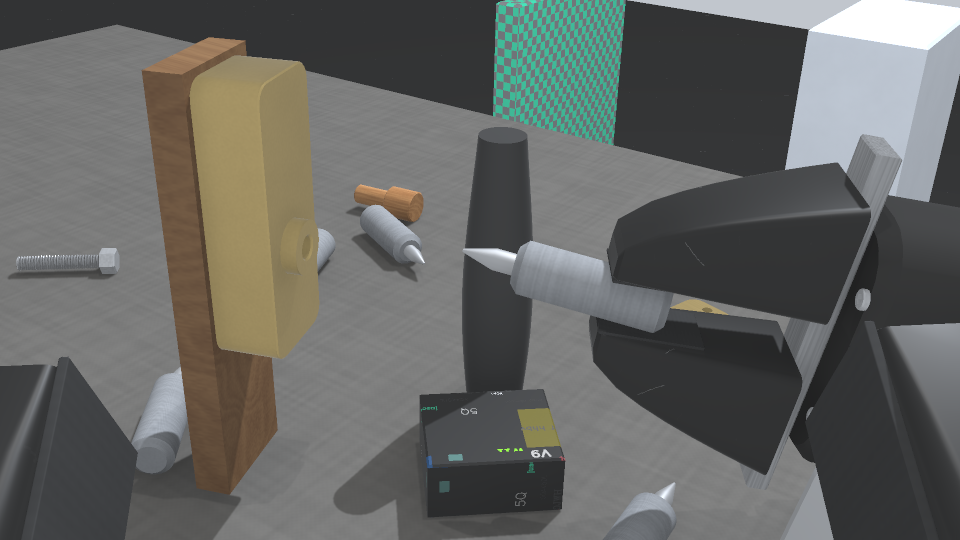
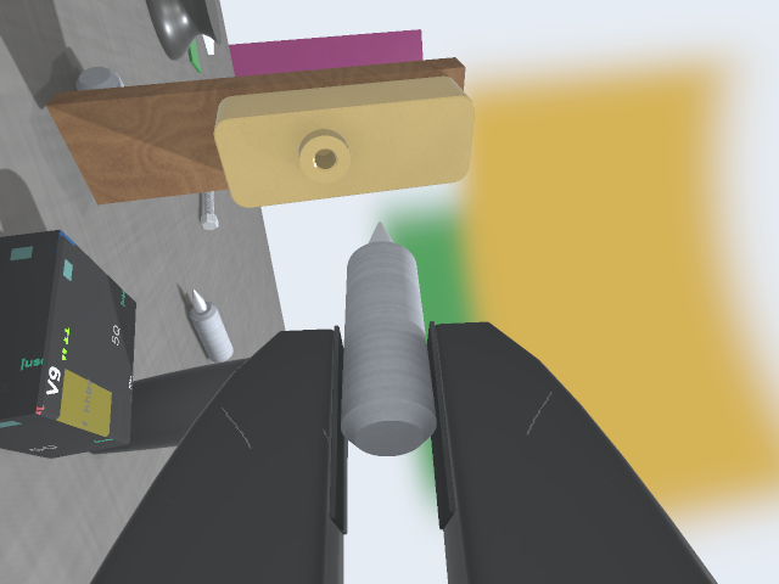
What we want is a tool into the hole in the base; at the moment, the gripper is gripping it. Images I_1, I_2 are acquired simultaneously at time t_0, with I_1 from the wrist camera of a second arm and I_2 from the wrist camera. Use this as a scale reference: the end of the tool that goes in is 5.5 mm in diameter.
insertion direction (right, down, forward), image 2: [-0.20, -0.66, 0.72]
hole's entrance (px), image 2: (325, 160)
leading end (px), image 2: (379, 223)

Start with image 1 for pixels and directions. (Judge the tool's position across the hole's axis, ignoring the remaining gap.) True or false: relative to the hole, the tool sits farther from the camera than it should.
False

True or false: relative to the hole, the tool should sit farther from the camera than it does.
True
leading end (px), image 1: (462, 250)
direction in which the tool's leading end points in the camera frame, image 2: [-0.04, -0.68, 0.73]
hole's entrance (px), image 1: (307, 247)
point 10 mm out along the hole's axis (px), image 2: (328, 176)

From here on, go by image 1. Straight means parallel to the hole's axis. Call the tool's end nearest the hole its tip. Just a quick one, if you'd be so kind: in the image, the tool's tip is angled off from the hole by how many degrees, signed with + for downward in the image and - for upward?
-8°

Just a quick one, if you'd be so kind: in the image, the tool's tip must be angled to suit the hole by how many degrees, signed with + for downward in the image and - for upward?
+8°
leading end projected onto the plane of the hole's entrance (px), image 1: (296, 227)
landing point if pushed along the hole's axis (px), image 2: (351, 138)

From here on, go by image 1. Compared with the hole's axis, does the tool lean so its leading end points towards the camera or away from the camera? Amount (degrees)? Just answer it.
towards, 5°

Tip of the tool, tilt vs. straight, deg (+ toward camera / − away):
5°
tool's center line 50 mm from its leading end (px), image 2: (388, 423)
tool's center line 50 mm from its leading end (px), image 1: (658, 305)
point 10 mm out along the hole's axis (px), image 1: (342, 252)
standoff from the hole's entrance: 45 mm

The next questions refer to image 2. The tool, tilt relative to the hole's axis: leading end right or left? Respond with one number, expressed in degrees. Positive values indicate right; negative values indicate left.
9

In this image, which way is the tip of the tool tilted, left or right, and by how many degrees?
Right, 9 degrees
